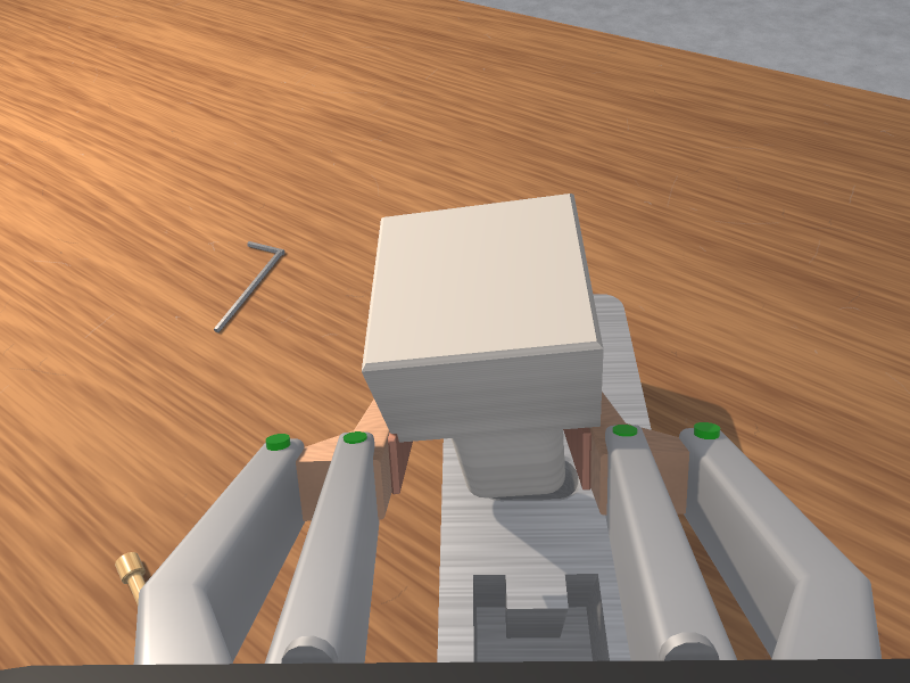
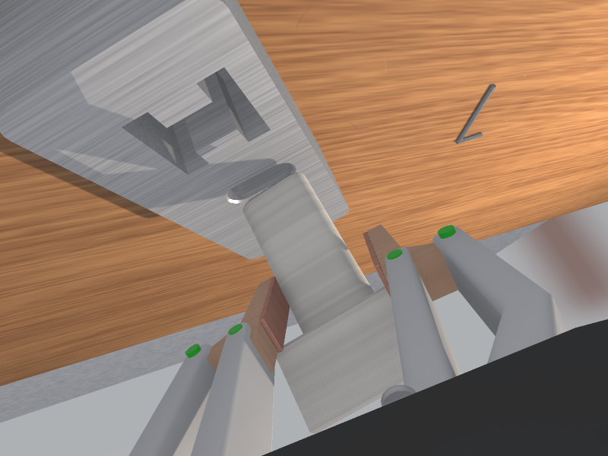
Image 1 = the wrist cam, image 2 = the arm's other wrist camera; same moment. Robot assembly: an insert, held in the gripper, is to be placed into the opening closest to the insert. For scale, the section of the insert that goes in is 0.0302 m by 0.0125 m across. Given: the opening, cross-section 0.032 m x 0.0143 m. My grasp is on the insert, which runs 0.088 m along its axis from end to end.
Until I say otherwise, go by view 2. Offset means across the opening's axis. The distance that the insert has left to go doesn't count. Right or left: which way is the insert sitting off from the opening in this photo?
right
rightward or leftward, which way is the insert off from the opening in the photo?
rightward
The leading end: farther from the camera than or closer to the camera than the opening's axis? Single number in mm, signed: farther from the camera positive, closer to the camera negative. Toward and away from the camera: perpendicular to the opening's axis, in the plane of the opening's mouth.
-6
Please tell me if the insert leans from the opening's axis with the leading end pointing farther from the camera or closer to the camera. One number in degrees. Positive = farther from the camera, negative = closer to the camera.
+1
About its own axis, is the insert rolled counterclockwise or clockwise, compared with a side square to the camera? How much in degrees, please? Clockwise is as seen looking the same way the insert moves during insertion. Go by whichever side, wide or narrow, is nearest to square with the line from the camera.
counterclockwise, 9 deg
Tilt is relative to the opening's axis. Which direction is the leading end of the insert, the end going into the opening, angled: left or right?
left
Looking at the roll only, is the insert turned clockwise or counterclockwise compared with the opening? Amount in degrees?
0 deg
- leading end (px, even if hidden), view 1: (515, 478)
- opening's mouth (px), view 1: (528, 476)
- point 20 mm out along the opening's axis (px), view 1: (530, 445)
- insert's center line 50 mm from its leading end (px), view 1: (497, 384)
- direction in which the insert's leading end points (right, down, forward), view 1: [0.16, 0.63, 0.76]
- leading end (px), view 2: (272, 192)
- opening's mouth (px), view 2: (261, 183)
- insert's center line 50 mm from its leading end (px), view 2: (328, 295)
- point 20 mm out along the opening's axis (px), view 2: (276, 222)
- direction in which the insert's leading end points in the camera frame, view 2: [-0.45, -0.81, 0.39]
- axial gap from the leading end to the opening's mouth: 9 mm
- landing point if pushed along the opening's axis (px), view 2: (265, 174)
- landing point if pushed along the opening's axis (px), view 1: (514, 491)
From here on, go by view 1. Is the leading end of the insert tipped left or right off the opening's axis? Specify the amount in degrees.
right, 6 deg
